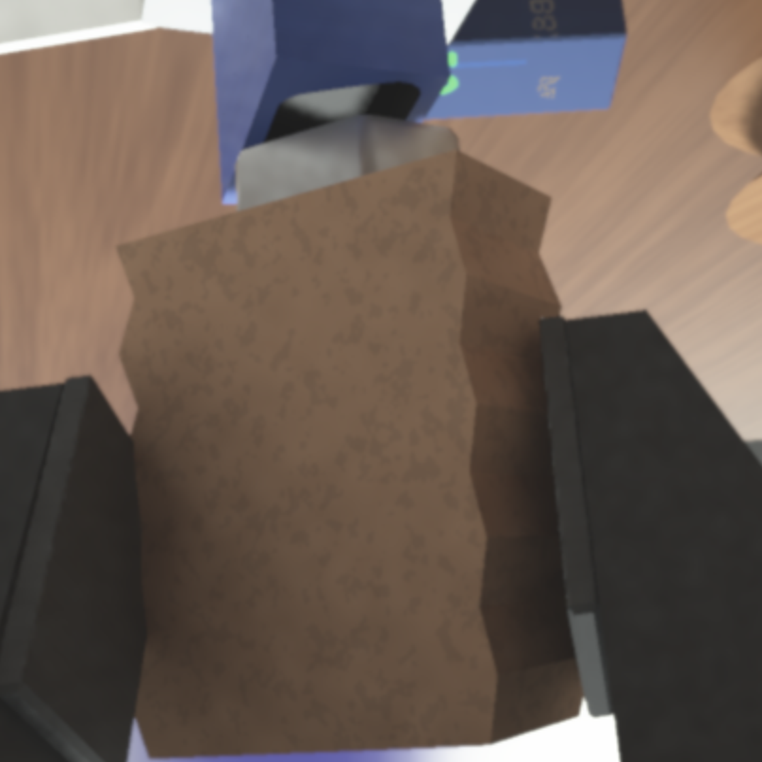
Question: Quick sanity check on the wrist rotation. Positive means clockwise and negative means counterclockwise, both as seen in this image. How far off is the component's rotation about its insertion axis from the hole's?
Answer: 37°
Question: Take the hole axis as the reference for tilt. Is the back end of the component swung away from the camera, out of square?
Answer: Yes
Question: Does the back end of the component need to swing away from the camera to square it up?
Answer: No
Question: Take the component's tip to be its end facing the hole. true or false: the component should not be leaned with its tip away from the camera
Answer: false
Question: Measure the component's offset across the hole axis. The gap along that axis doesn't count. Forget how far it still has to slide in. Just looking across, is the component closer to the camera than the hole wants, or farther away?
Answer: closer
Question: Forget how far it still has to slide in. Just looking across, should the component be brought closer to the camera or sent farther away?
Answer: farther away
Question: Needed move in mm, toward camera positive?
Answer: -2.2 mm
